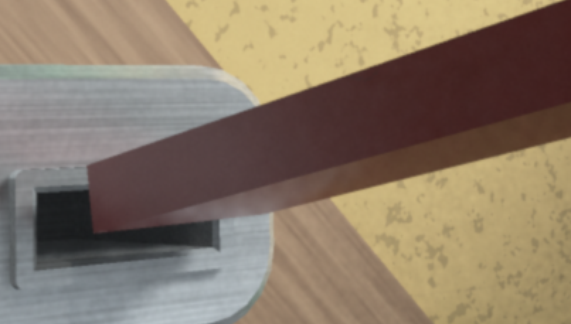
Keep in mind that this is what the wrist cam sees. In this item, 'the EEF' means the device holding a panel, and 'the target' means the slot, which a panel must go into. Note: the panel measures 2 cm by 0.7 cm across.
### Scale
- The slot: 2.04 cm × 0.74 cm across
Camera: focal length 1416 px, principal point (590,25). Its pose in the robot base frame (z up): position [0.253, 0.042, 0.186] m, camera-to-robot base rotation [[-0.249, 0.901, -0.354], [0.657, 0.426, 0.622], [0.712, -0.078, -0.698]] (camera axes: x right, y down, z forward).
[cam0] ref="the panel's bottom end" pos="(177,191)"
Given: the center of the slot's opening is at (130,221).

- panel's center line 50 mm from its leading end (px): (477,103)
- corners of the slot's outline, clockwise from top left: (38,192), (214,182), (215,247), (39,264)
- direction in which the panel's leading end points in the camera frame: [-0.70, 0.23, 0.68]
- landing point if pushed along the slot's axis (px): (154,191)
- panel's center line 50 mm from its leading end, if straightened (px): (484,193)
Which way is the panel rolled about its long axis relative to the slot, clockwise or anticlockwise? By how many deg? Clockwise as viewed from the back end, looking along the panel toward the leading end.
anticlockwise, 1°
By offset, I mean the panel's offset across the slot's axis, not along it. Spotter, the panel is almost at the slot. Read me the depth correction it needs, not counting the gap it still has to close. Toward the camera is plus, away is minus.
+3 mm
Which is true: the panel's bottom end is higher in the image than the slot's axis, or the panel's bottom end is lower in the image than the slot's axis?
higher
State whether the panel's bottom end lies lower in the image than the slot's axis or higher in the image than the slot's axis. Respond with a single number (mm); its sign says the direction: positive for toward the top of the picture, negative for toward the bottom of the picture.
3
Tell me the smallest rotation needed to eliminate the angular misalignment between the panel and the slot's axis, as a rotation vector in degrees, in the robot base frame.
[-3, 8, 0]
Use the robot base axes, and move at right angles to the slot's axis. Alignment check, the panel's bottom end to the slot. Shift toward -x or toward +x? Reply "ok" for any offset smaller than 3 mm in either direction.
+x
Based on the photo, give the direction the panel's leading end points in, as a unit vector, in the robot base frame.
[0.14, 0.06, -0.99]
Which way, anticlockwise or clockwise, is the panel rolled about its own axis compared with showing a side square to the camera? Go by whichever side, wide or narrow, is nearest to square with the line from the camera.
clockwise
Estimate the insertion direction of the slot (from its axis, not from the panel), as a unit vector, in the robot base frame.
[0.00, 0.00, -1.00]
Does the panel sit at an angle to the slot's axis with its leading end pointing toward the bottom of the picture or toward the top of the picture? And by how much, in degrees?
down, 9°
